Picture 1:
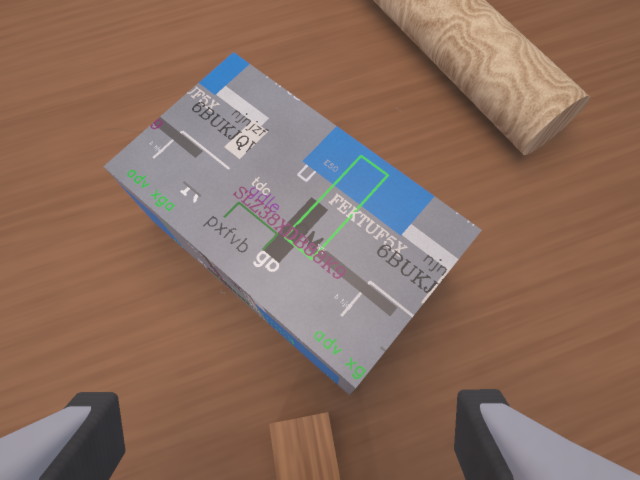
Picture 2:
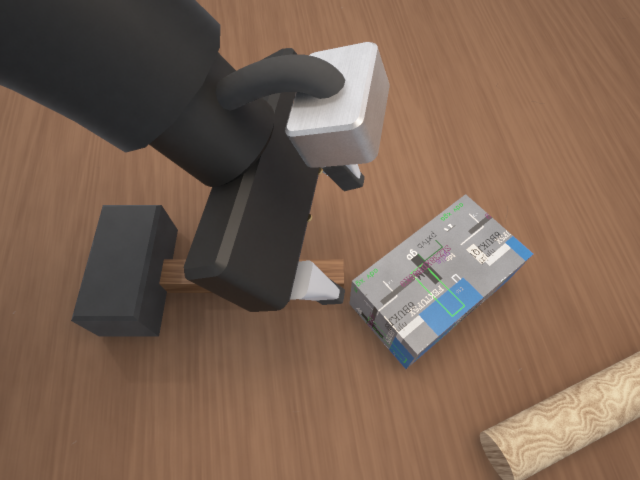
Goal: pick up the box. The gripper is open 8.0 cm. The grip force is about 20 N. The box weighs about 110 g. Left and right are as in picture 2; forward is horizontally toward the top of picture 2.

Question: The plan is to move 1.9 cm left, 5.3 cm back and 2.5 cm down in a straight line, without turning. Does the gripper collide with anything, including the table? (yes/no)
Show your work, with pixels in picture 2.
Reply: Path of the gripper's tip: (344, 236) to (317, 320)
Height above the table: 8.6 cm to 6.1 cm
Nothing is in the way.
Answer: no
